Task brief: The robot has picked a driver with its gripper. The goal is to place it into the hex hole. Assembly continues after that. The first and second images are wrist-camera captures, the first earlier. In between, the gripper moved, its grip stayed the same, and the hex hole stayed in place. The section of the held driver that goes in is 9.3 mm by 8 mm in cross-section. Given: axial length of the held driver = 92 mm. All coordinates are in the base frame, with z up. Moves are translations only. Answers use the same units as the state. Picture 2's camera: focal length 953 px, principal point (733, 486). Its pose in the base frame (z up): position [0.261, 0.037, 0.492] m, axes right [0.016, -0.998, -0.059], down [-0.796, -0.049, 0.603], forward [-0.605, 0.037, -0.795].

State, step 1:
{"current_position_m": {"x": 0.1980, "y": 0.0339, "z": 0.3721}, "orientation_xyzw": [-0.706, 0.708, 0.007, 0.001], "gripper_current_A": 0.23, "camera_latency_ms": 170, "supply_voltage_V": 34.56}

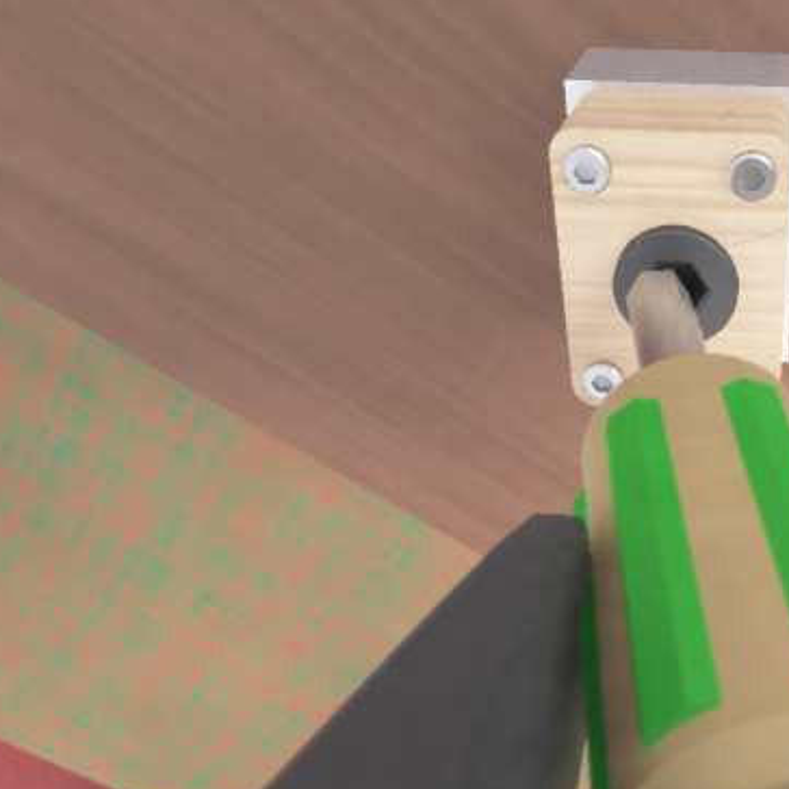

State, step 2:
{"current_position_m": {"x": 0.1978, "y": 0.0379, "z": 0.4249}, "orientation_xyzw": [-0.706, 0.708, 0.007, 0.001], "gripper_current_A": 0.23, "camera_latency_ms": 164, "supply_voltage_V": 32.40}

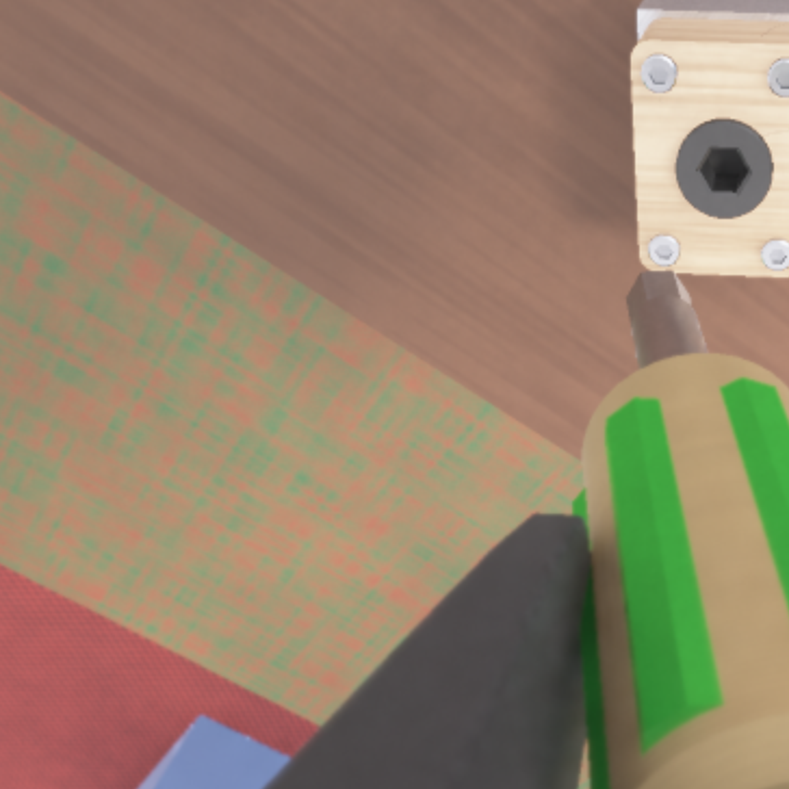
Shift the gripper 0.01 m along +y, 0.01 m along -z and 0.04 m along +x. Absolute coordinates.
{"x": 0.2378, "y": 0.0479, "z": 0.4149}
